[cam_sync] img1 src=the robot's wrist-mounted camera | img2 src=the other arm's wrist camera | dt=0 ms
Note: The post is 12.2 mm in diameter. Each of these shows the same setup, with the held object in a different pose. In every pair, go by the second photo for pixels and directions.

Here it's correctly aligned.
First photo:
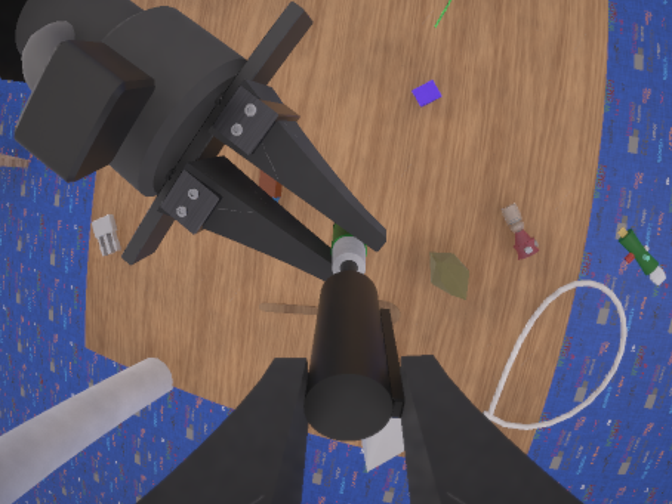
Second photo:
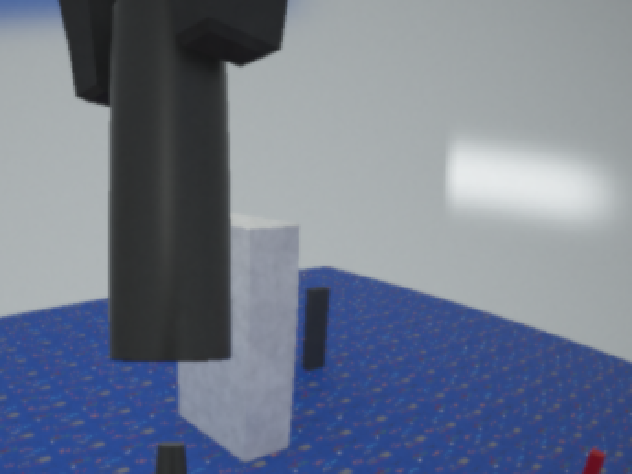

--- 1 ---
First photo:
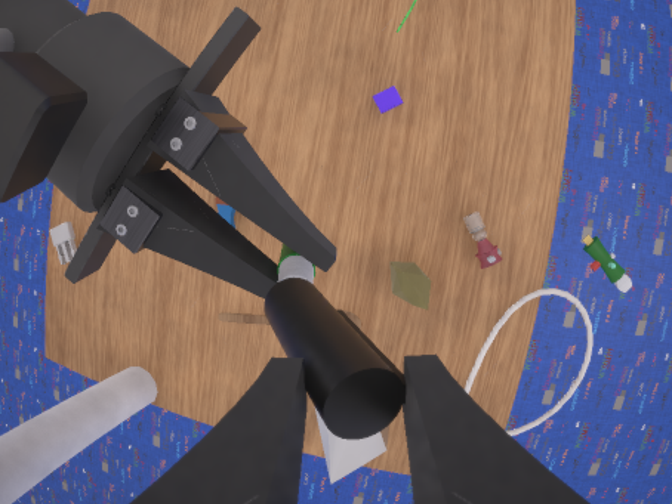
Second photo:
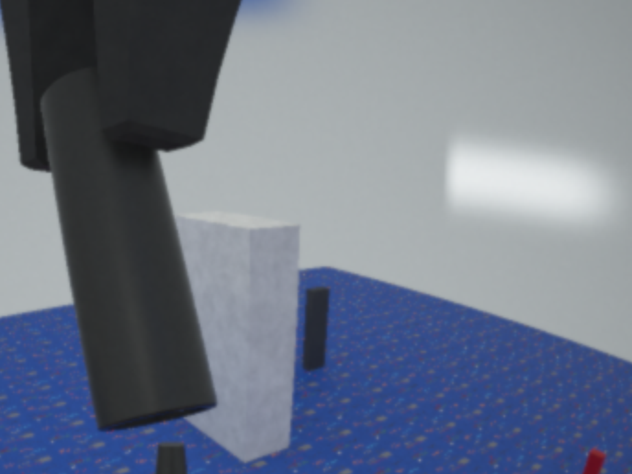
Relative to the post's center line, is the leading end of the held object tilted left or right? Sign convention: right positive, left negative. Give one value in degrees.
11.7
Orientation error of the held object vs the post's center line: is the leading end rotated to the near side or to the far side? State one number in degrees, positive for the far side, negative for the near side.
-13.2
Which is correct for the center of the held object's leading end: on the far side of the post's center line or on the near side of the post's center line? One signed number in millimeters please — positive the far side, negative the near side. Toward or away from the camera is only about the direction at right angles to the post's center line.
-1.3
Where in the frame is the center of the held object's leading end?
(158, 419)
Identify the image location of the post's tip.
(171, 443)

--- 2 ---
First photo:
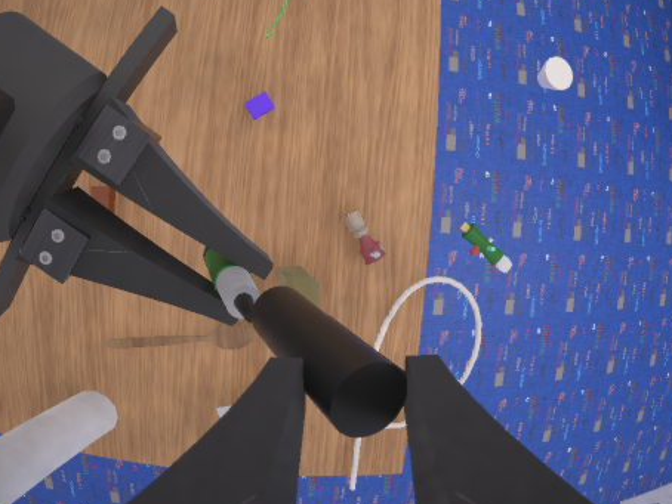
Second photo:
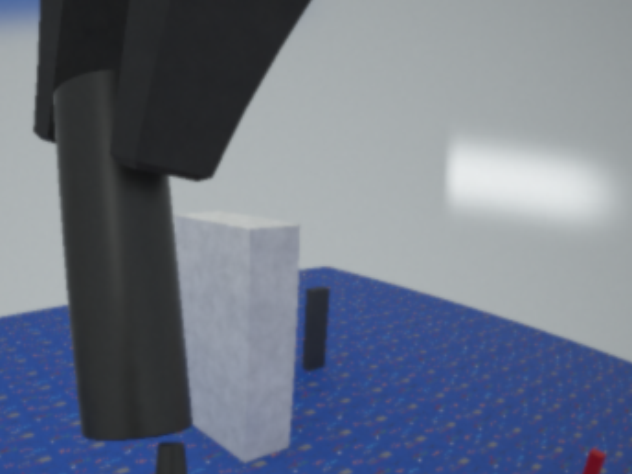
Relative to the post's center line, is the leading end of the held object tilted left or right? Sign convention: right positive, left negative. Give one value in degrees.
5.0
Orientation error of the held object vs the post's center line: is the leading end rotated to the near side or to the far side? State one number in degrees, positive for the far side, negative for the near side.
-1.0
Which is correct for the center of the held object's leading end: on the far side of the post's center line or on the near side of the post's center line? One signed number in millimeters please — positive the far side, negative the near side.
6.1
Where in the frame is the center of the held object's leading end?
(137, 430)
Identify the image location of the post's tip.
(171, 443)

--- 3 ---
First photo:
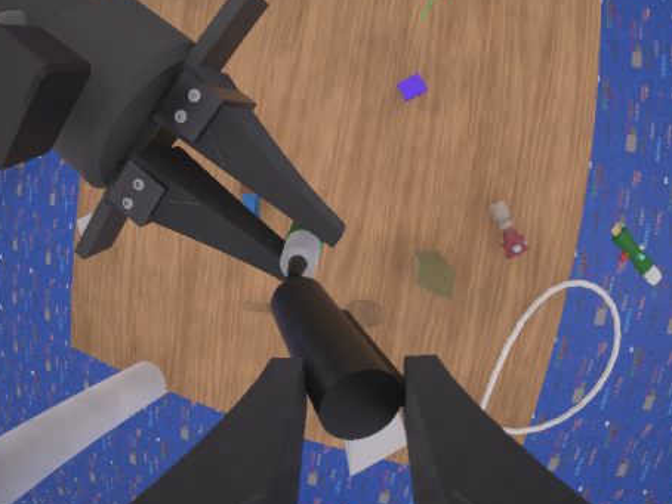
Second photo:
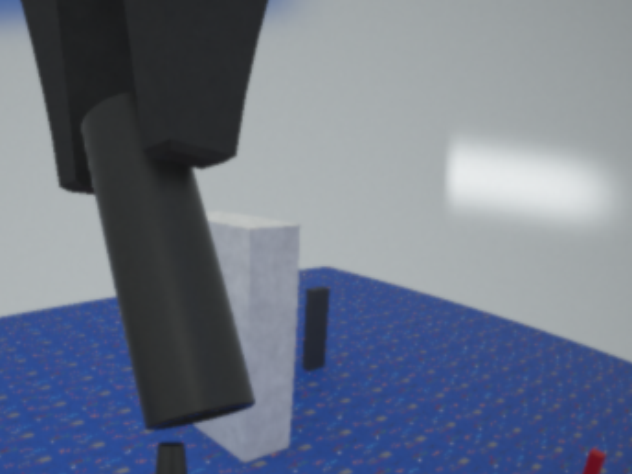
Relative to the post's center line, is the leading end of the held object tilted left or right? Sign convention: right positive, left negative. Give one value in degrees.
12.9
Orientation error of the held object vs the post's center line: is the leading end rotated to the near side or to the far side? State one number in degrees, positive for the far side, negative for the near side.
-13.8
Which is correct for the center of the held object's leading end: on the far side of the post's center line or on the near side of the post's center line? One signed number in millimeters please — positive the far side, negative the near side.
5.4
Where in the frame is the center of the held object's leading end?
(201, 418)
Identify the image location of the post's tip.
(171, 443)

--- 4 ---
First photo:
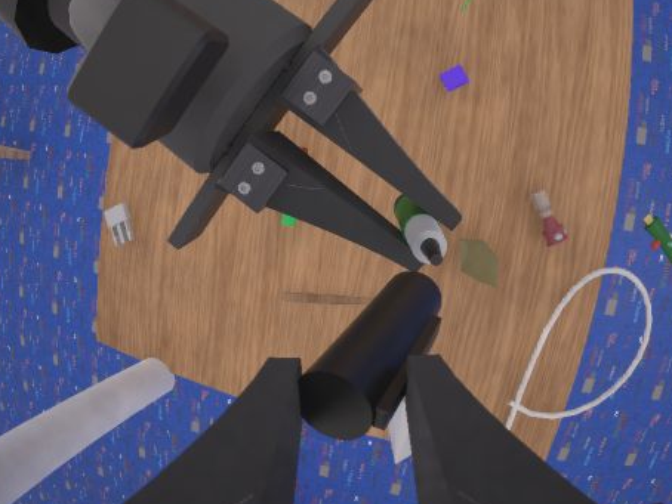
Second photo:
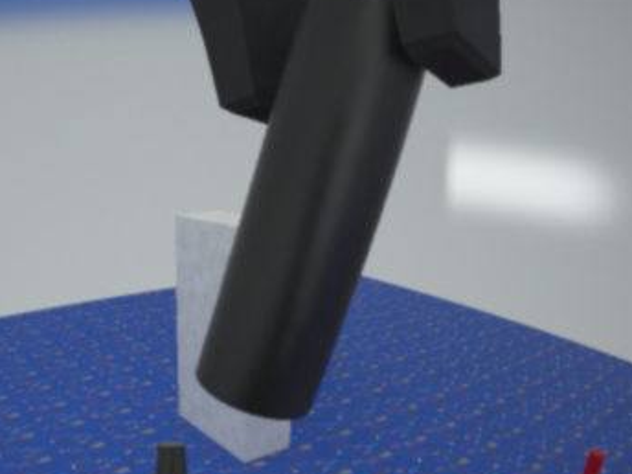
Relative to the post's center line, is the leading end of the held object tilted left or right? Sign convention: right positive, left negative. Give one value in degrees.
-16.2
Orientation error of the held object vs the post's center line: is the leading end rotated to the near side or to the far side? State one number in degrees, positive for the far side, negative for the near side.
18.3
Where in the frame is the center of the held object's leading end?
(253, 390)
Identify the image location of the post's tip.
(171, 443)
